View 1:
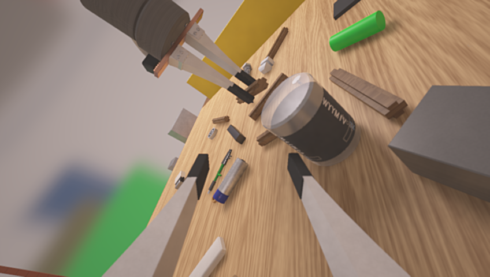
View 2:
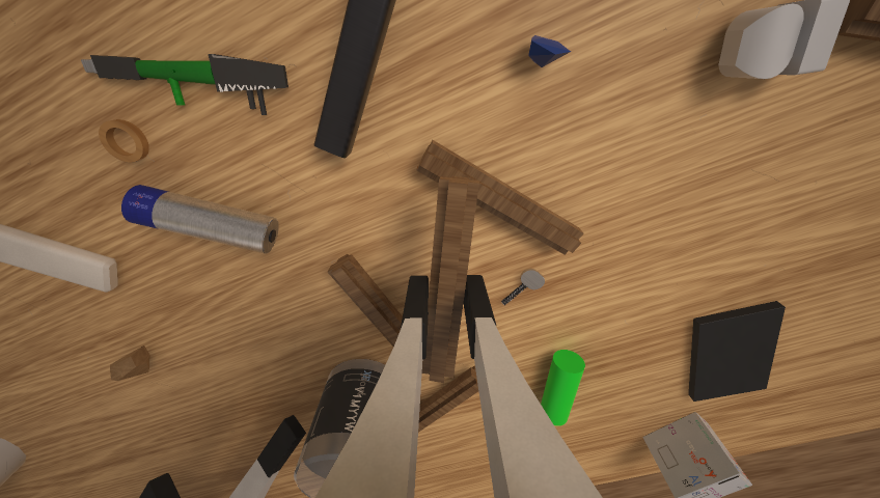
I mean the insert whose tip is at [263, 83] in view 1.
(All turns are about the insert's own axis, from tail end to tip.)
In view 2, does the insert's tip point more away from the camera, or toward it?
Away
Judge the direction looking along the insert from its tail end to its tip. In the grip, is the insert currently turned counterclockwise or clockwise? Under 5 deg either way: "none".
Clockwise
